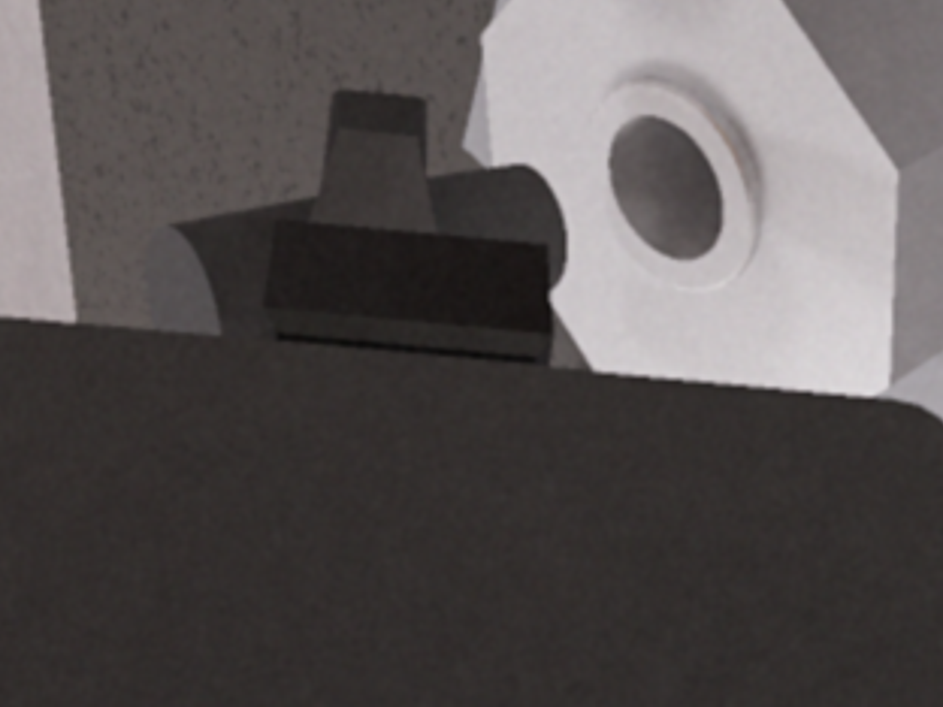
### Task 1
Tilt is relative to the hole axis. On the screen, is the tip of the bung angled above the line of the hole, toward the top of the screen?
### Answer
No
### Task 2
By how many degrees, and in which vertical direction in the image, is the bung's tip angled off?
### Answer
11° down
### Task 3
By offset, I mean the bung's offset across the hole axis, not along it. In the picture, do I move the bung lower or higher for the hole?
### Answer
Move it lower in the picture.
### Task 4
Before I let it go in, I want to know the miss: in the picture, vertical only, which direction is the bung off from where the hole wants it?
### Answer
Up
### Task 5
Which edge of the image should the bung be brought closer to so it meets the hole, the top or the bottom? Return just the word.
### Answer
bottom
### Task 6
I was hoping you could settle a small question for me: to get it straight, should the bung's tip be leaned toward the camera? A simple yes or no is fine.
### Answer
No
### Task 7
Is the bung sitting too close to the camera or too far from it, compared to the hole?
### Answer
Too far
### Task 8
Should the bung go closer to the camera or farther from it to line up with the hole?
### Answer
Closer
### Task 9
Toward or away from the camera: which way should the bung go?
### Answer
Toward the camera
